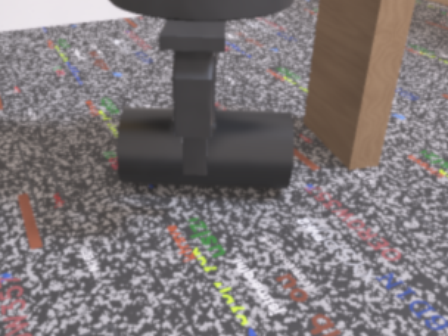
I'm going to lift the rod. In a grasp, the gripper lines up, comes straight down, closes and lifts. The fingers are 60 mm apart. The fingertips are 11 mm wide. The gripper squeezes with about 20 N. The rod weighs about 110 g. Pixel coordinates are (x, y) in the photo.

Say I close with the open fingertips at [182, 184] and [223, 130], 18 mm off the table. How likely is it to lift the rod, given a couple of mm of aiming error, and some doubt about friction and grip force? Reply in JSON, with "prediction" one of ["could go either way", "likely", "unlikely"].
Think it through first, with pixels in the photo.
Way in: clear.
The fingers overlap it by 24 mm from their tips.
Width at the pads: 46 mm
Once gripped, the pads press on it about 15° from head-on.
Weight: about 110 g
Center of mass: [205, 147], 0 mm horizontally from the middle of where it's gripped
The pads can hold that.
Answer: {"prediction": "likely"}
